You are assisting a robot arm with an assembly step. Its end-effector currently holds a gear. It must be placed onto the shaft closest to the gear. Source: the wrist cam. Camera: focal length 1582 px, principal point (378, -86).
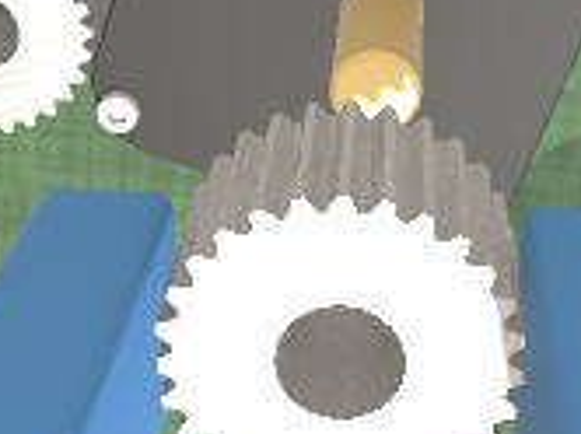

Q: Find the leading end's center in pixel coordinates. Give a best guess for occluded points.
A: (349, 250)
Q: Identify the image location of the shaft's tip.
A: (375, 95)
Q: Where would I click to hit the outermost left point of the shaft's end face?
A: (335, 91)
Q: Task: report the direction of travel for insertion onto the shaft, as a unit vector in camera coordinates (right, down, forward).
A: [0.03, -0.35, 0.94]
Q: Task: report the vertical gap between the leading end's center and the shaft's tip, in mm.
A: 34
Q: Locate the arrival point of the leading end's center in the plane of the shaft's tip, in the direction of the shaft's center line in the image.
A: (364, 92)
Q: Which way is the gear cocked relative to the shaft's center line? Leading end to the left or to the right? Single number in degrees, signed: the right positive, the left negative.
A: 0
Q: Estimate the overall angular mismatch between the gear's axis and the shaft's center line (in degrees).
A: 2
